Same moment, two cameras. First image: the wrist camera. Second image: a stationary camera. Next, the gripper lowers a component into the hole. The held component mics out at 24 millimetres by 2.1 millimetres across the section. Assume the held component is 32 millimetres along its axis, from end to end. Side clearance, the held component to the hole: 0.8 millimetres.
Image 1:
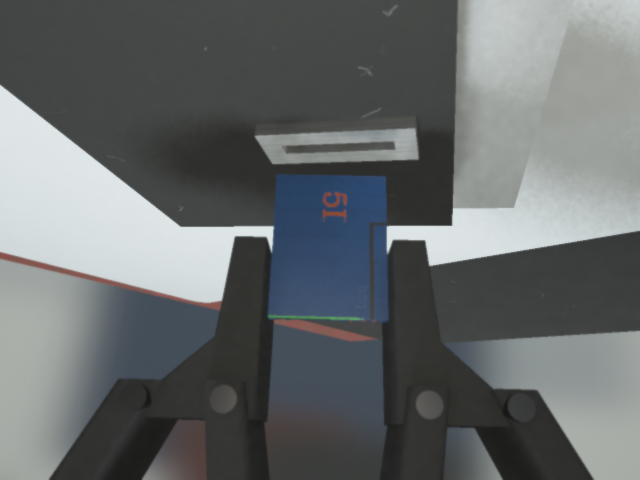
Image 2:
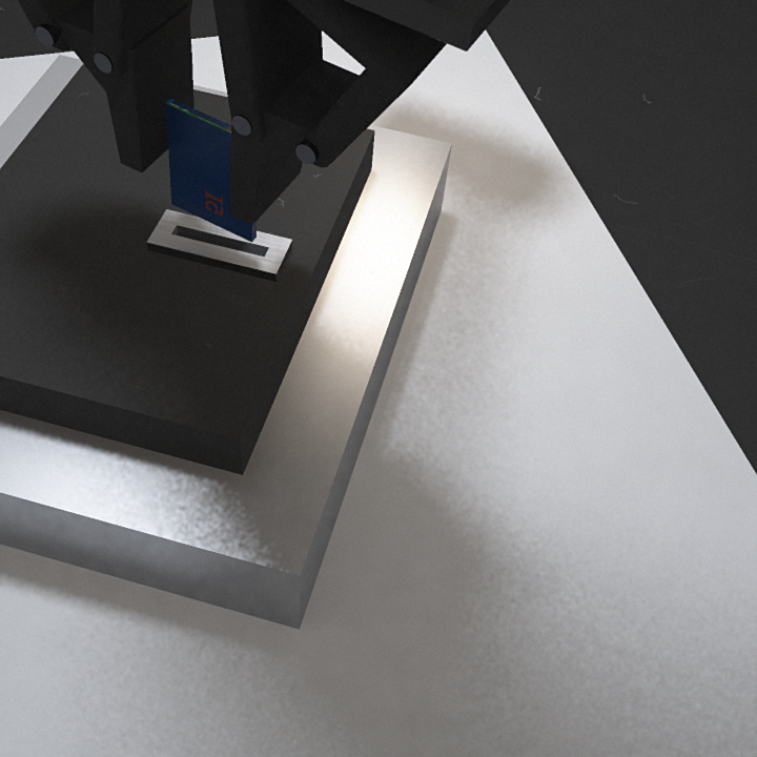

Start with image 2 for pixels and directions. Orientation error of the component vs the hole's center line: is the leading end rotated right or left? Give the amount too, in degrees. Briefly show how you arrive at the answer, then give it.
Leading end at x=213, y=221
30 mm back along its center line: x=212, y=126
If it were straight, that would be at x=205, y=125
The difference has a component of 7.0 px right
At about 4.4 px/mm, that's 7.0 / 4.4 = 1.6 mm
Its back end leans asin(1.6 / 30) = 3° that way, so its leading end points left
Answer: 3 deg left
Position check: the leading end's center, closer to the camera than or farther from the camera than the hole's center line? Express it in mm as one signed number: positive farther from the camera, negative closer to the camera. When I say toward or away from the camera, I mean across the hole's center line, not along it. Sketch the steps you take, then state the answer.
Image 2: leading end at x=213, y=221, hole at x=220, y=240
Image 1: leading end at x=331, y=177, hole at x=337, y=147
Let g be the gap along the axis, d the offset away from image 2's camera, and s the offset to the right in image 2
s ≈ -1.2 mm
In image 2 it looks 5.0 mm out along the axis: 0.72 g + 0.7 d = 5.0
In image 1 it looks 6.5 mm out along the axis: 0.87 g - 0.39 d - 0.3 s = 6.5
Solving: g = 7.0 mm, d = -0.1 mm
Answer: -0.1
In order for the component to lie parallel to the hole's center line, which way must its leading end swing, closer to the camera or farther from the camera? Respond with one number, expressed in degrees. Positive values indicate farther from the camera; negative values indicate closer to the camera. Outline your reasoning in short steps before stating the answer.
Leading end at x=213, y=221
30 mm back along its center line: x=212, y=126
If it were straight, that would be at x=205, y=125
The difference has a component of 1.9 px closer to the camera
At about 2.75 px/mm, that's 1.9 / 2.75 = 0.7 mm
Its back end leans asin(0.7 / 30) = 1° that way, so its leading end points farther from the camera
Answer: -1
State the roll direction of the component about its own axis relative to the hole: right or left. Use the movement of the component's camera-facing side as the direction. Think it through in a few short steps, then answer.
Across its leading end, its midline runs from x=173, y=202 to x=254, y=240
Matched to the hole, that would run from x=169, y=208 to x=258, y=234
So it's rolled about 12° left
Answer: left
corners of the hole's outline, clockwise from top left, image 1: x=281, y=145, x=394, y=141, x=395, y=149, x=285, y=153
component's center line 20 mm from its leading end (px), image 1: x=329, y=263
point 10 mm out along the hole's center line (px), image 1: x=334, y=188
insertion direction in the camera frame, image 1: [0.08, -0.94, 0.33]
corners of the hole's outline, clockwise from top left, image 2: x=176, y=225, x=269, y=247, x=264, y=256, x=171, y=234
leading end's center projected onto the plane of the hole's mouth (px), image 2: x=215, y=241
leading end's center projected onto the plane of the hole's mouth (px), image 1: x=333, y=149
